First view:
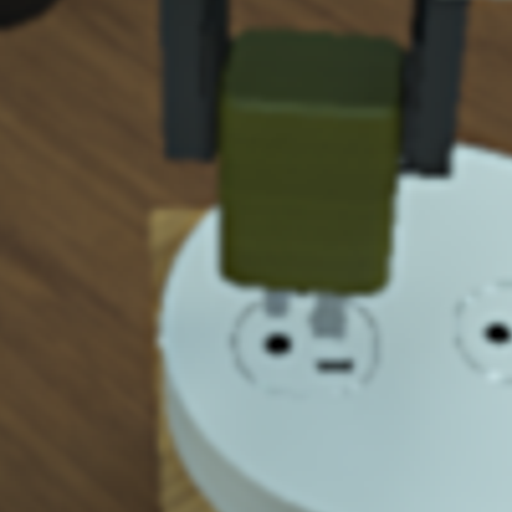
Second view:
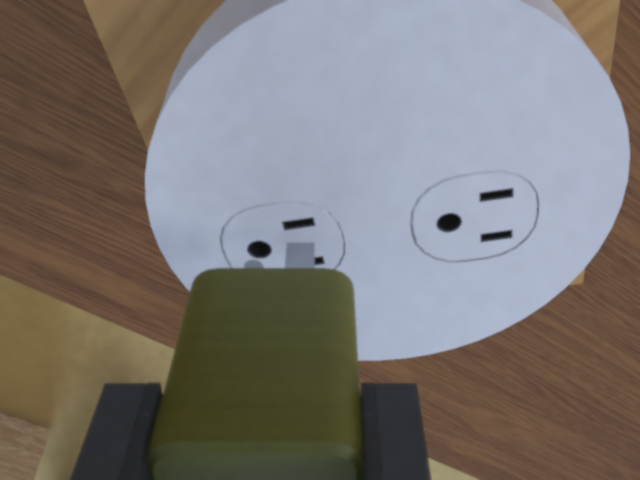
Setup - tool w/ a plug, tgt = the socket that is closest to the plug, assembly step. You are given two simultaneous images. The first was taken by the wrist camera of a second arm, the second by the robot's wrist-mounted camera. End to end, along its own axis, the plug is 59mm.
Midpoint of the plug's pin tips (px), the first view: (305, 314)
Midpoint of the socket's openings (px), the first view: (306, 343)
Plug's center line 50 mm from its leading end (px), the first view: (312, 109)
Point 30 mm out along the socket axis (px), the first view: (312, 240)
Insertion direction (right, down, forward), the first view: [-0.06, 0.69, 0.72]
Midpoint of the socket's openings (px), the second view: (283, 246)
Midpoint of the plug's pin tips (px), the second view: (279, 266)
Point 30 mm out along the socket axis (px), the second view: (278, 344)
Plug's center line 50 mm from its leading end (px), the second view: (262, 450)
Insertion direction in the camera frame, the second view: [-0.02, -0.67, 0.75]
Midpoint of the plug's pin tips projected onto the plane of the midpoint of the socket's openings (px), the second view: (280, 243)
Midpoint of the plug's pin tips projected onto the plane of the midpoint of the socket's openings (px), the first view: (303, 339)
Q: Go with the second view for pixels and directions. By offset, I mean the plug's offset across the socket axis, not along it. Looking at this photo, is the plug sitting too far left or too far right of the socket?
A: It's sitting too far left.
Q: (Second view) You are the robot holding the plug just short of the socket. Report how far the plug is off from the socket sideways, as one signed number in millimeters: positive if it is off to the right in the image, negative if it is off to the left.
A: -0.7 mm
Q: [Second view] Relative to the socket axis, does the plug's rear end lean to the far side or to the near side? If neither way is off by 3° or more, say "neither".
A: Near side
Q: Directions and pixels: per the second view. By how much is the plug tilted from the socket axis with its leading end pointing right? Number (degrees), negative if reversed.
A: 1
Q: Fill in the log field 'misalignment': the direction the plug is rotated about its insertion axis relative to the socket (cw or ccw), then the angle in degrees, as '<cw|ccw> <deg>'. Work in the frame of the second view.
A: cw 10
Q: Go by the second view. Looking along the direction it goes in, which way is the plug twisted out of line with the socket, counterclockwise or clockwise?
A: It's twisted 10° clockwise out of line.
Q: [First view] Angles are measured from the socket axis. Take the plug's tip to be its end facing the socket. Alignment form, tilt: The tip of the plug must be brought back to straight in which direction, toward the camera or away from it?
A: The tip must be brought back 6° away from the camera.
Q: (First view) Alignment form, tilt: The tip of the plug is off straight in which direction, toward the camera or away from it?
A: The tip is off straight by 6° toward the camera.
